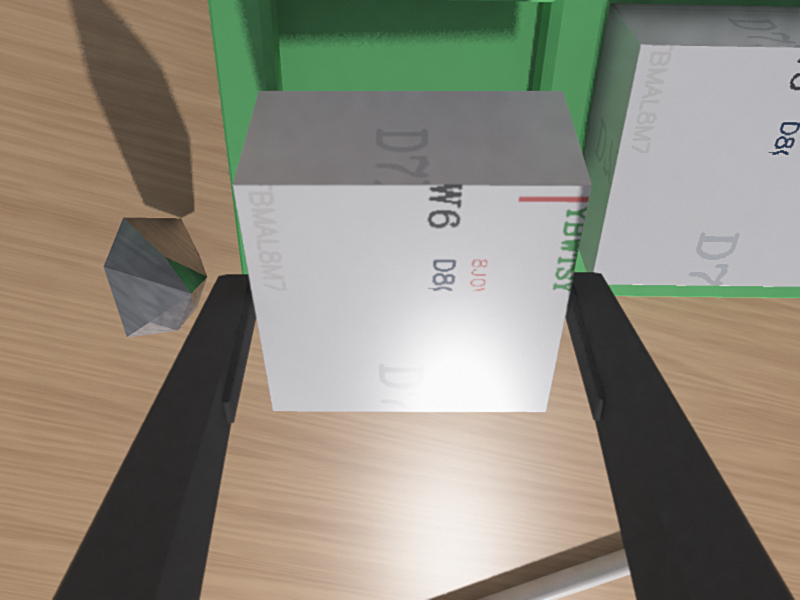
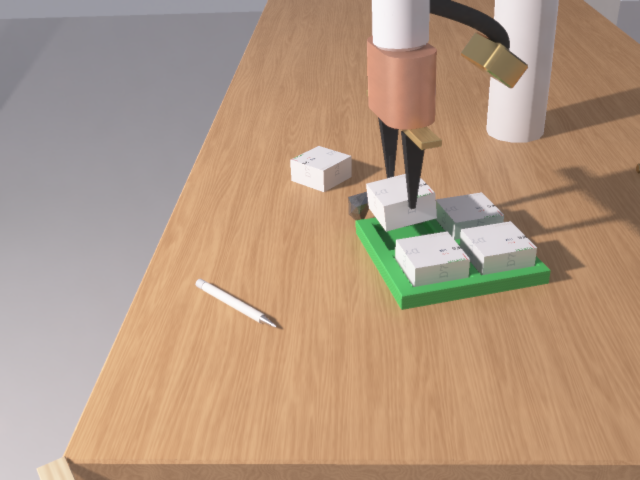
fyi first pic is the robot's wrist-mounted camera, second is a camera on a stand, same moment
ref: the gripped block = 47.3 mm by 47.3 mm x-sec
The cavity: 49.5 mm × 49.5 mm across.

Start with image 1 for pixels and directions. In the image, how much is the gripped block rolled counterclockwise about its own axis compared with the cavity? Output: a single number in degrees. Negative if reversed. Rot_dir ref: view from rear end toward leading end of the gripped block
1.3

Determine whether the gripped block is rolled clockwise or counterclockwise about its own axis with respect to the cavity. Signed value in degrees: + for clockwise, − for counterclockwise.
-1.3
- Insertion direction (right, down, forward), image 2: [0.04, 0.86, 0.51]
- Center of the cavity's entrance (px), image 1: (407, 134)
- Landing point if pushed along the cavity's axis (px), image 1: (407, 159)

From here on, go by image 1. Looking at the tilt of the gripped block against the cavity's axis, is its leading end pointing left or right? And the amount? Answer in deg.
Right, 1.0°

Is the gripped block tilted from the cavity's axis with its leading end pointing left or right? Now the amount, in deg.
Right, 1.0°
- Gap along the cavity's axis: 21 mm
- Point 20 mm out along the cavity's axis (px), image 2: (407, 212)
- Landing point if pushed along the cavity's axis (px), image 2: (401, 232)
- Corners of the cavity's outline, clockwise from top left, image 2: (373, 223), (422, 215), (442, 240), (390, 249)

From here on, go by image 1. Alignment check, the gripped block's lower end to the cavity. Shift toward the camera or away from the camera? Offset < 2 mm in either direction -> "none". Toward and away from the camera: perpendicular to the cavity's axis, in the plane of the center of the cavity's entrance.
Toward

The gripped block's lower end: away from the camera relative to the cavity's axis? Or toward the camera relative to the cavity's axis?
Away
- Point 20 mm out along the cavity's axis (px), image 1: (409, 184)
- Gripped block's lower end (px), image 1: (409, 213)

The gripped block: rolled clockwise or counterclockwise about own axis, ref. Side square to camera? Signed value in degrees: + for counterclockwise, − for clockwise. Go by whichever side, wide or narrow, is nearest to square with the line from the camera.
-0.9
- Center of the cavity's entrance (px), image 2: (407, 231)
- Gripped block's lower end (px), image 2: (402, 213)

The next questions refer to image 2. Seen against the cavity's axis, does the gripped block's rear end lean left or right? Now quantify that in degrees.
Left, 5.8°
